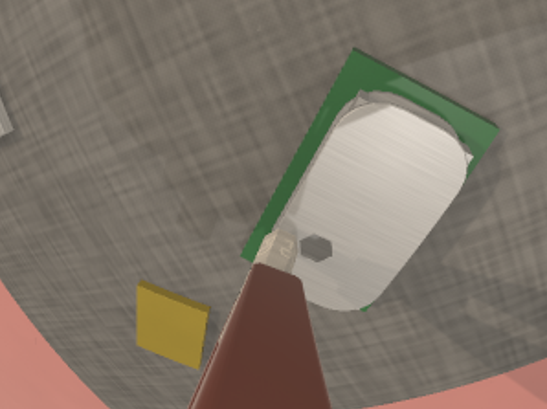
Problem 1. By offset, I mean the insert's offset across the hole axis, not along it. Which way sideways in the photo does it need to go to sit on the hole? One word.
right

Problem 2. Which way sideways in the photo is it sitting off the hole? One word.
left

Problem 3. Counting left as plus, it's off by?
10.5 mm

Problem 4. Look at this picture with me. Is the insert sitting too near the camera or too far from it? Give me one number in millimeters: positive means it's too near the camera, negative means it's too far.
+2.2 mm

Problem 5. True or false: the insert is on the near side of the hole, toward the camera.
True

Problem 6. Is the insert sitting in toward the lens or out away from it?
in
